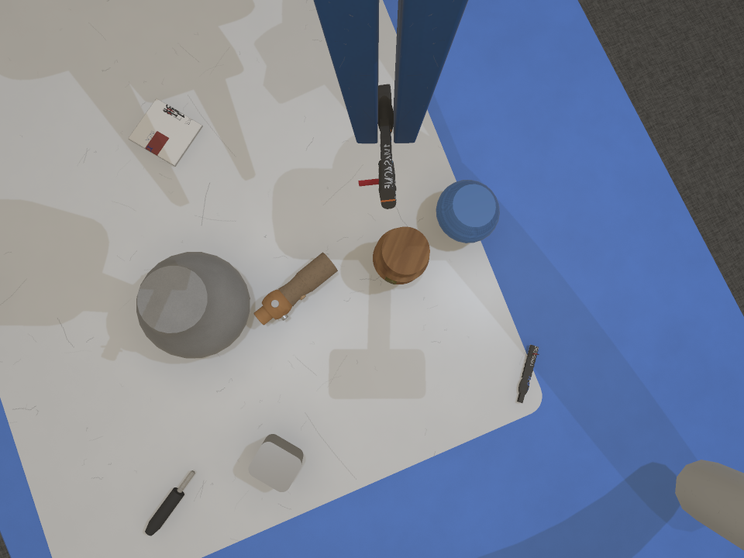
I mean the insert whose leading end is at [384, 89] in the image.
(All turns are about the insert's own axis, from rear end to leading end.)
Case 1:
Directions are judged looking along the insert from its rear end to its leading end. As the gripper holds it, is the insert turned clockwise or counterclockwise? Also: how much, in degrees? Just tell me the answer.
counterclockwise, 8°
